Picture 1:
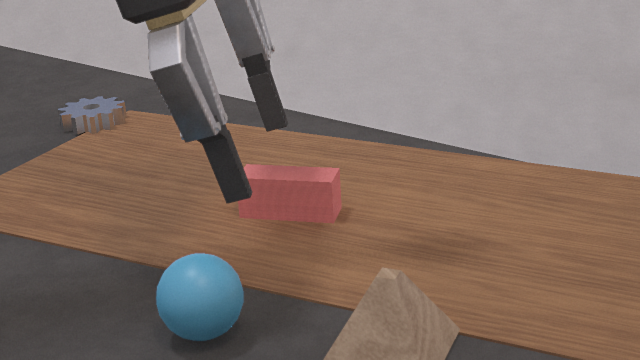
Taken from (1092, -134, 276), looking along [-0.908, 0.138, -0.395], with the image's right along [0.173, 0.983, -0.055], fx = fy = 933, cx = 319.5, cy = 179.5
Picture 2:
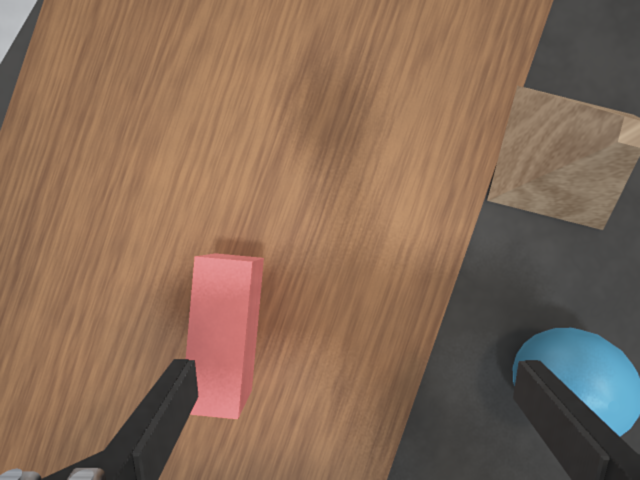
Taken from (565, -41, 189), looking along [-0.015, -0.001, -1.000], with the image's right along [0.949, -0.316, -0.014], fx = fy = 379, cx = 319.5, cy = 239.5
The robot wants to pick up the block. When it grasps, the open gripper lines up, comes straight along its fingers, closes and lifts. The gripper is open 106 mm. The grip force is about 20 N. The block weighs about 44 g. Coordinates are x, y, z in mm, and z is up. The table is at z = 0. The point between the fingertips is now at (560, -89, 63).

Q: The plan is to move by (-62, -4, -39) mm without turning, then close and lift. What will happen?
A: It's held firmly, and lifts cleanly.
